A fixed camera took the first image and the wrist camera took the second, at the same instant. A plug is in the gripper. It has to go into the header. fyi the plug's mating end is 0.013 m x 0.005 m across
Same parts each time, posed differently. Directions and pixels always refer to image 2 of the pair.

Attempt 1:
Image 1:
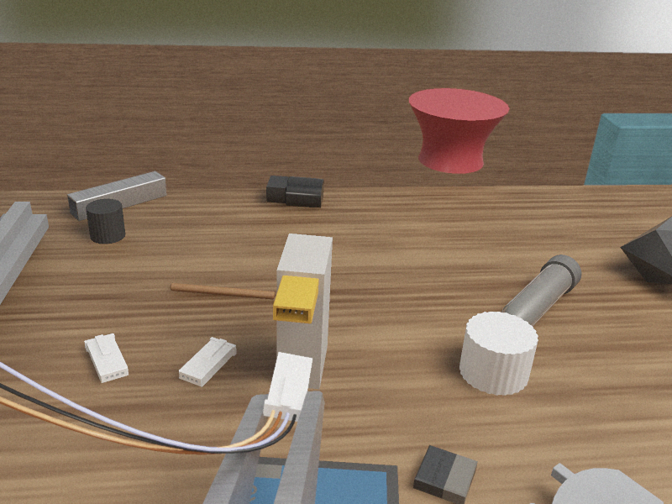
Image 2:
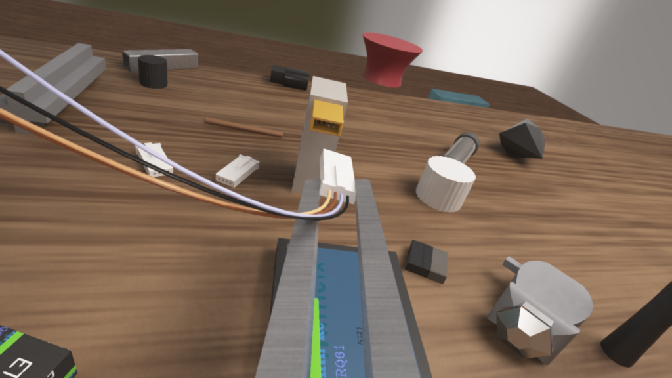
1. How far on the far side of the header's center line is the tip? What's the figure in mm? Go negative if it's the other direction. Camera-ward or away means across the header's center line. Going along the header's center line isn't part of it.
3.6
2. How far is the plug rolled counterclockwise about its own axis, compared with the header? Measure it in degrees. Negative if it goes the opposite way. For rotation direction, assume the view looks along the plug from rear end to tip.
-7.5
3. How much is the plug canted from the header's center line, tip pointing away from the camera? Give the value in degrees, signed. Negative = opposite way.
0.3
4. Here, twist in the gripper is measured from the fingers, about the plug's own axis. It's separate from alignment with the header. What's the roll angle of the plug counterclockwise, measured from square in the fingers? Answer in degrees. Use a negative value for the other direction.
-20.4
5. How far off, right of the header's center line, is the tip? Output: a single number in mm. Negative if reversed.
4.3
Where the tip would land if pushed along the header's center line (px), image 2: (334, 133)
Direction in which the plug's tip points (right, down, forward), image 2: [-0.05, -0.55, 0.84]

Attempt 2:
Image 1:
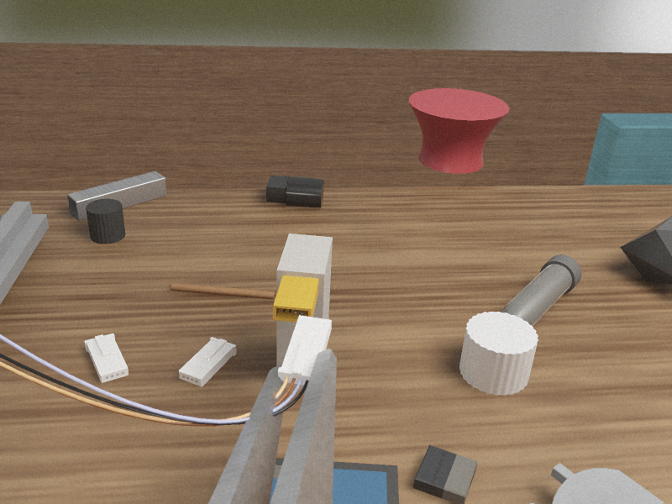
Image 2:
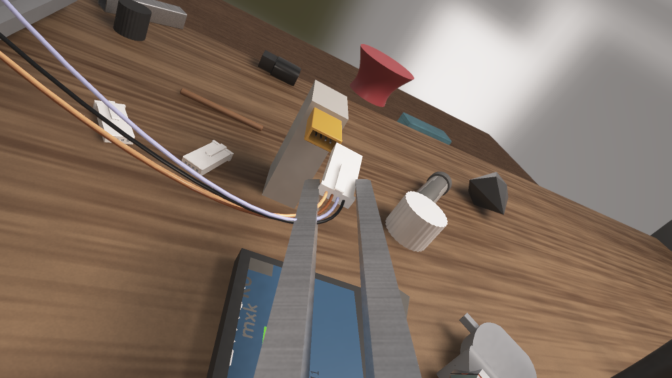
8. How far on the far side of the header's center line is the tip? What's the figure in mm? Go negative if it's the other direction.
1.9
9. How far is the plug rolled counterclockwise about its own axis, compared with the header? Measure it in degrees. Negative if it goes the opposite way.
1.4
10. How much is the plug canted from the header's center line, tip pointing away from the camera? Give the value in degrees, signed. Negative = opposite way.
-7.3
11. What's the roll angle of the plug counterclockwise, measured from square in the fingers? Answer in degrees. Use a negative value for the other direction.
-26.8
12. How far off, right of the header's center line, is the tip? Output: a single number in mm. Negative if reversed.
11.0
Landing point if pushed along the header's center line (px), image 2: (346, 144)
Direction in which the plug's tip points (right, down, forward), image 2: [0.18, -0.64, 0.75]

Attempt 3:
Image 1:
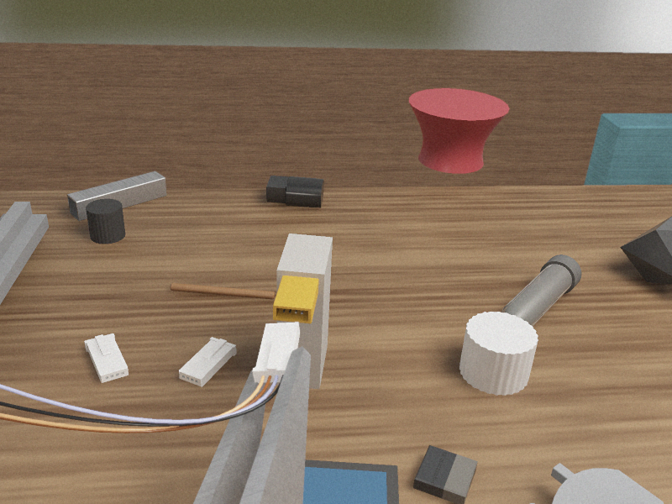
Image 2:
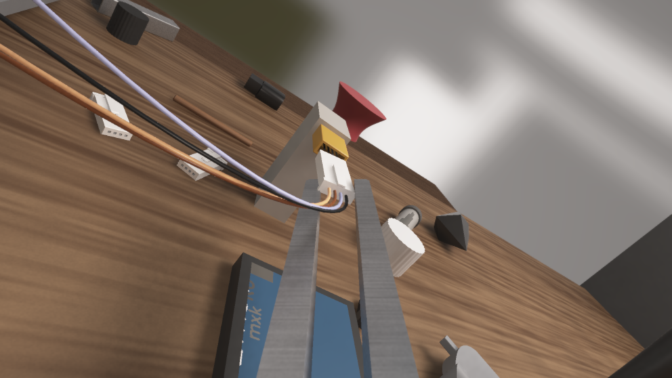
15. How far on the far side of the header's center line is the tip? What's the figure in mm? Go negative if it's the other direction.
-2.1
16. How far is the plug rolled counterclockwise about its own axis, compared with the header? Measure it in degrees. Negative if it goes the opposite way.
8.2
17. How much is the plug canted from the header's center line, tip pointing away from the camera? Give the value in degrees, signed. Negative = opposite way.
-2.0
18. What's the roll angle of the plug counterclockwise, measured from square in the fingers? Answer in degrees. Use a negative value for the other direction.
-29.0
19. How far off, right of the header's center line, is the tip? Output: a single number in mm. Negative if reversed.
-0.7
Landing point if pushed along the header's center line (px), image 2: (328, 150)
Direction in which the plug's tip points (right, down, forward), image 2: [-0.11, -0.49, 0.86]

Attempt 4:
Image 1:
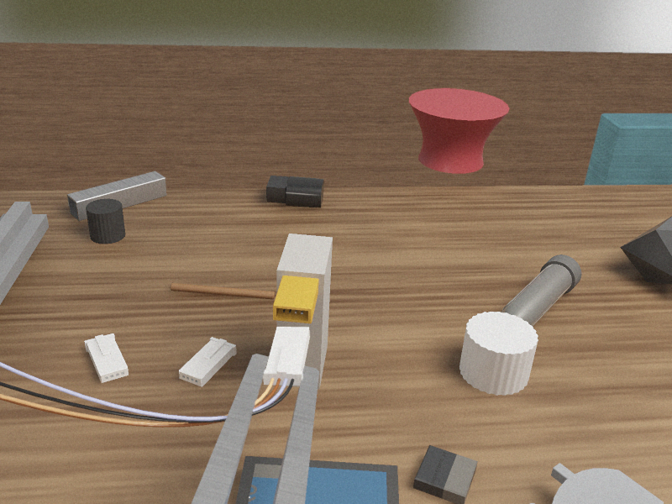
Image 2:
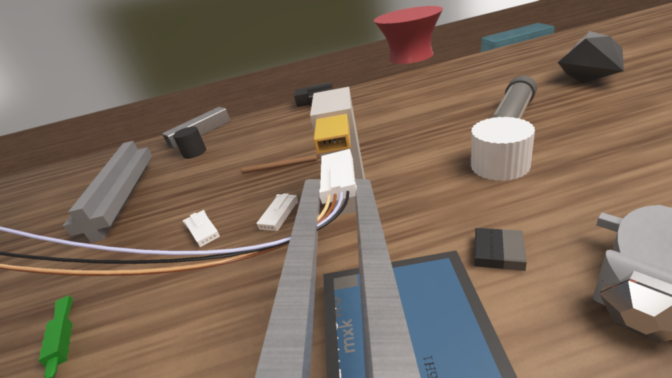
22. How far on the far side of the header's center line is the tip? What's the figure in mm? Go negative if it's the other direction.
3.0
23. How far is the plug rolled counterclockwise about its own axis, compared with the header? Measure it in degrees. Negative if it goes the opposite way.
4.7
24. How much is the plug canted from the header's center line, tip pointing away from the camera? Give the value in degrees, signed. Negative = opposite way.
0.0
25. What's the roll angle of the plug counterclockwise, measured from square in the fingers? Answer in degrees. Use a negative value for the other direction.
15.4
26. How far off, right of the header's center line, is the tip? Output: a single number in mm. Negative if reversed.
2.3
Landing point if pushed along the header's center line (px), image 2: (337, 149)
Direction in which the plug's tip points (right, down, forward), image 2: [-0.02, -0.55, 0.83]
